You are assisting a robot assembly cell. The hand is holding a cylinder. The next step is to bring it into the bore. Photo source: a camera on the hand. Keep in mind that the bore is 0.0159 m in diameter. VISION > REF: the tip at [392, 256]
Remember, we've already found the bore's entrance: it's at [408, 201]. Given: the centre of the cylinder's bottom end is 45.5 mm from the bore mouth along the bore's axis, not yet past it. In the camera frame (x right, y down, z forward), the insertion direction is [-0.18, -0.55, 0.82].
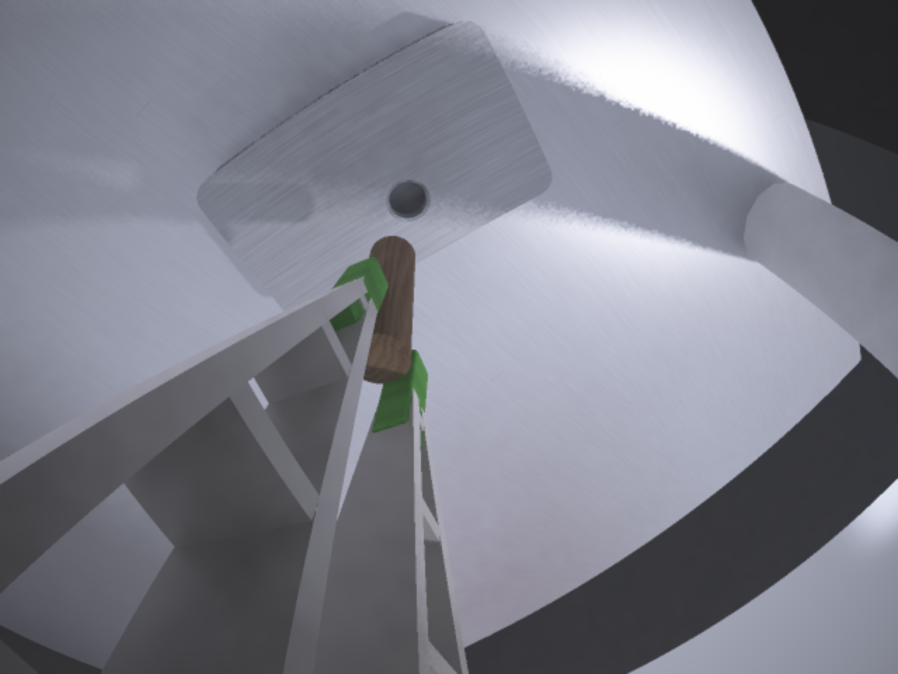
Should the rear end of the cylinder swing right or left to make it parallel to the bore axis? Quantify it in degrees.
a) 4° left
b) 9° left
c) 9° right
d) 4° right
c
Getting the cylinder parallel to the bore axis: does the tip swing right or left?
left
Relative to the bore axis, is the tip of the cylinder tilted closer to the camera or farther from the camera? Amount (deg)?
0°
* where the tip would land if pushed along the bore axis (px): [383, 212]
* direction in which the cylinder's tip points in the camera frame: [-0.04, -0.58, 0.81]
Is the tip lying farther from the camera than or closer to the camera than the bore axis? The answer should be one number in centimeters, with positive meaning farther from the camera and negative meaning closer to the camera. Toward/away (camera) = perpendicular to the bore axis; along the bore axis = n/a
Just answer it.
+0.2
